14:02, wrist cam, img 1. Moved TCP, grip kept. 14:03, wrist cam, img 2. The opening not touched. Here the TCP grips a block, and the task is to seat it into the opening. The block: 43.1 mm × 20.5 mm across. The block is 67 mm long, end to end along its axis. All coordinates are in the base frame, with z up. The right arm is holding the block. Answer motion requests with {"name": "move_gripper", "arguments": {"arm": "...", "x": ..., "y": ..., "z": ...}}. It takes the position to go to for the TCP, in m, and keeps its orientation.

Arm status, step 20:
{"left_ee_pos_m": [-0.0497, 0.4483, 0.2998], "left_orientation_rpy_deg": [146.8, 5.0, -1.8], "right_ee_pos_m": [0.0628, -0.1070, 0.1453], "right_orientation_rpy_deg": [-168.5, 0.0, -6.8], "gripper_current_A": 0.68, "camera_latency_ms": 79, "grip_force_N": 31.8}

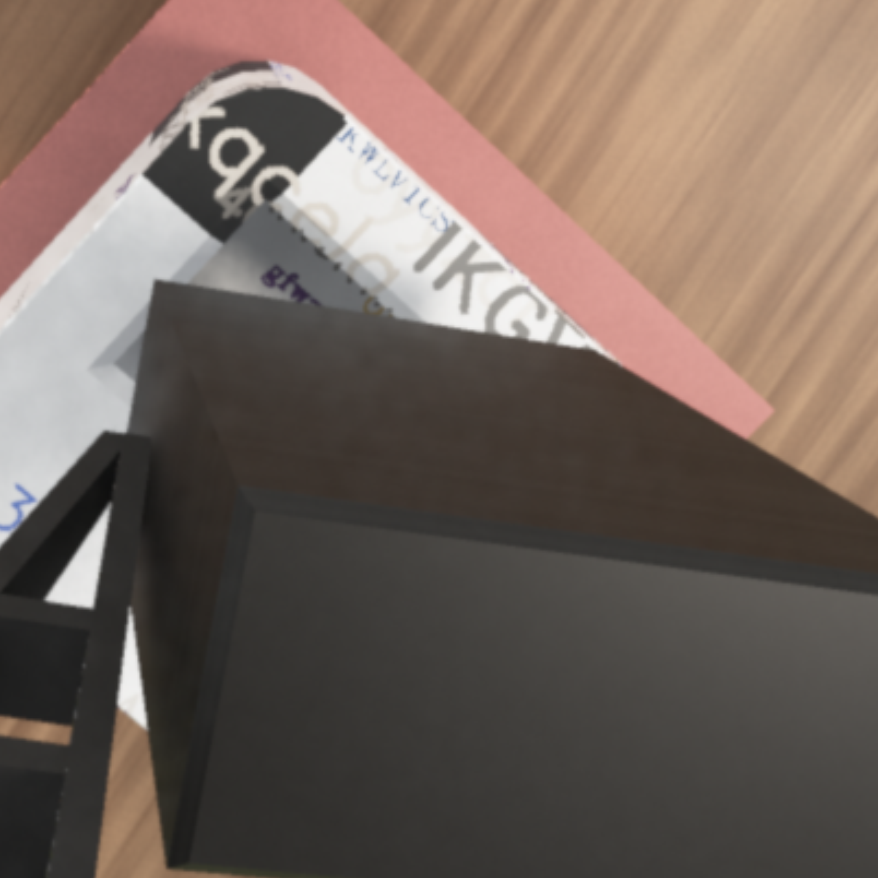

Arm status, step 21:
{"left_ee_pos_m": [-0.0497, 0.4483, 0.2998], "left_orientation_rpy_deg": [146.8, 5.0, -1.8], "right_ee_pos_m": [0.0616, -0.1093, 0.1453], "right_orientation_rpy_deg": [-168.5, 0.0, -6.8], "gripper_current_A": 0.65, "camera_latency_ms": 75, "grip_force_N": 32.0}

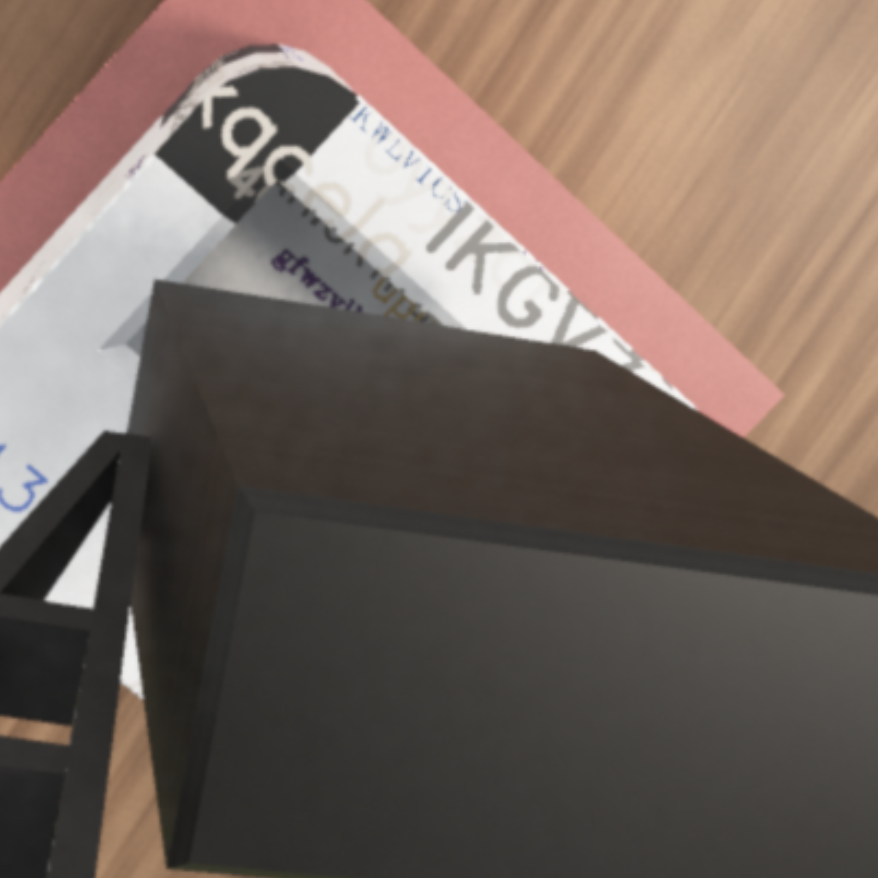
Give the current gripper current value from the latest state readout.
0.65 A
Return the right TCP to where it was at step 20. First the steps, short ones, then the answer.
Now at [0.0616, -0.1093, 0.1453]
Move by [0.0012, 0.0023, 0.0000]
x: 0.0616 + 0.0012 = 0.0628
y: -0.1093 + 0.0023 = -0.1070
z: 0.1453 + 0.0000 = 0.1453
=> {"name": "move_gripper", "arguments": {"arm": "right", "x": 0.0628, "y": -0.1070, "z": 0.1453}}
